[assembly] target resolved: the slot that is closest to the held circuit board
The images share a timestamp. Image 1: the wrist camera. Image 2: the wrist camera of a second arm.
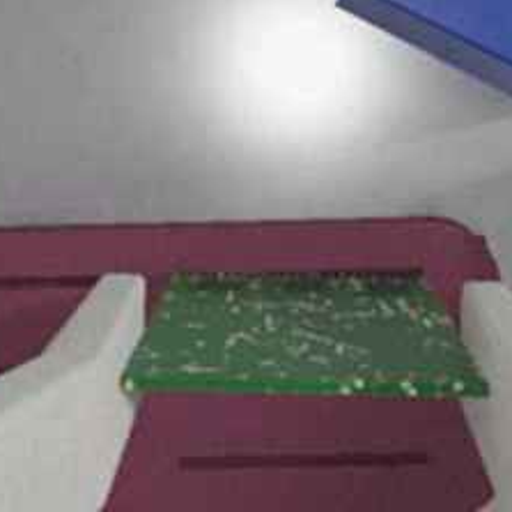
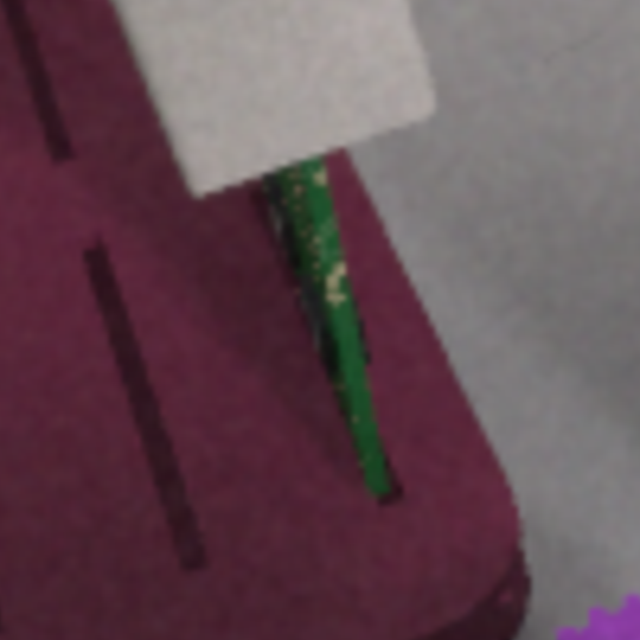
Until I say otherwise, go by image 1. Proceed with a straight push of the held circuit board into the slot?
No. Twist the held circuit board 3° counterclockwise, as seen from its rear end. Then push it straight in.
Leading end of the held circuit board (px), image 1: [299, 277]
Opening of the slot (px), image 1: [299, 276]
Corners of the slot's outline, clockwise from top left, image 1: [175, 273], [423, 267], [423, 280], [175, 285]
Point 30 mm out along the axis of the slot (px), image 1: [299, 320]
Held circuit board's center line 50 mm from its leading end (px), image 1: [303, 363]
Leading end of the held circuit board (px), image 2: [319, 321]
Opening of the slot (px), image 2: [320, 333]
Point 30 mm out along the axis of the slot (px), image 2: [261, 53]
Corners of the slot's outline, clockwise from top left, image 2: [247, 190], [269, 184], [406, 500], [380, 508]
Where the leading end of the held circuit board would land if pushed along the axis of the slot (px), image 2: [322, 332]
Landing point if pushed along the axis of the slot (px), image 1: [299, 276]
